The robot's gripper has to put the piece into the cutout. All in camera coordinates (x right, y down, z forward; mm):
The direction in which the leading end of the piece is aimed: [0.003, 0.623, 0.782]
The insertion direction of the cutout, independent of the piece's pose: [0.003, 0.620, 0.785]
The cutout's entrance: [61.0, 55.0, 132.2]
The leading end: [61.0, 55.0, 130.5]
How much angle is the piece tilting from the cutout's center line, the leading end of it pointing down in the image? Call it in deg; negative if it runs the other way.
0
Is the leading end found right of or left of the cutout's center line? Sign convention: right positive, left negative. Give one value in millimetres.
0.0
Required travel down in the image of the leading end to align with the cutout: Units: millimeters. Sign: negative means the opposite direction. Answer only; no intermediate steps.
-1.0
